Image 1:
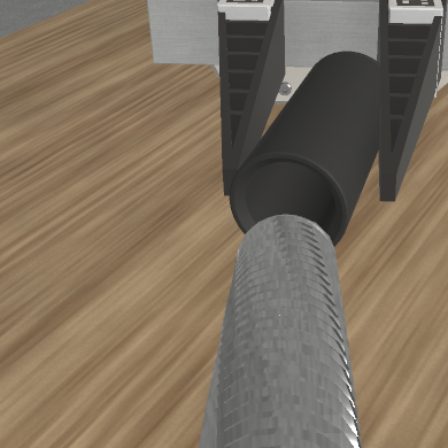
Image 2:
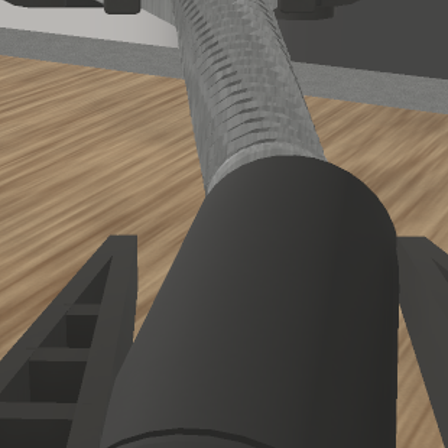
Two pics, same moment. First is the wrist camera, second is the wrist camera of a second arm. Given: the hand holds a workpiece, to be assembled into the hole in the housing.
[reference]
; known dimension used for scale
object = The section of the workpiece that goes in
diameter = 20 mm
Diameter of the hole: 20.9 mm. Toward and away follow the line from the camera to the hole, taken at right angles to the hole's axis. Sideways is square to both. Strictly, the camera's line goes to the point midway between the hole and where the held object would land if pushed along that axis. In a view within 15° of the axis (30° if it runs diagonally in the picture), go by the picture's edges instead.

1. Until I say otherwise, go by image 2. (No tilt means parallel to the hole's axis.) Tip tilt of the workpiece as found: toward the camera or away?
As found, the tip is tilted 10° away from the camera.

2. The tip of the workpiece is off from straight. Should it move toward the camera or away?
toward

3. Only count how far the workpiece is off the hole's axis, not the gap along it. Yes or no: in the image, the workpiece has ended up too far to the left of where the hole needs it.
Yes

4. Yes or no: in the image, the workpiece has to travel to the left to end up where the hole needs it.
No

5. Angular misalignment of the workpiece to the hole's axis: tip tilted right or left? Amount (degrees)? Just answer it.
right, 18 deg

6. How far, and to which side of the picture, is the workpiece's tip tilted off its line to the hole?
18° to the right

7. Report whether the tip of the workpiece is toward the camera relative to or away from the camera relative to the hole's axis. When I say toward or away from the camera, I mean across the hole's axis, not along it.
away

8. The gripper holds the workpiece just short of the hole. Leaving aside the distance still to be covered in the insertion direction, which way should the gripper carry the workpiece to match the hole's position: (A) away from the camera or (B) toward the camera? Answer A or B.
B

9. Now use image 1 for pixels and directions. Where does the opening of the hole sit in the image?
[287, 208]

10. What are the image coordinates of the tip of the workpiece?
[286, 259]

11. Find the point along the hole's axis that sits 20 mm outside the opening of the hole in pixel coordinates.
[259, 259]

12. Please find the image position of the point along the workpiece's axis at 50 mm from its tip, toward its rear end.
[282, 396]

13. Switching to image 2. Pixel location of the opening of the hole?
[293, 251]

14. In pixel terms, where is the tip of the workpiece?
[271, 200]

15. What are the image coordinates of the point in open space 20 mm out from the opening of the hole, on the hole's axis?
[307, 197]

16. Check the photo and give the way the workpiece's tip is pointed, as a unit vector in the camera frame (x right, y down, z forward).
[0.03, 0.47, -0.88]

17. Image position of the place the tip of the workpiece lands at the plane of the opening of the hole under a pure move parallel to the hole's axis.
[255, 250]

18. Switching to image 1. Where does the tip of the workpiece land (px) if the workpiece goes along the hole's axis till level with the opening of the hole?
[309, 212]
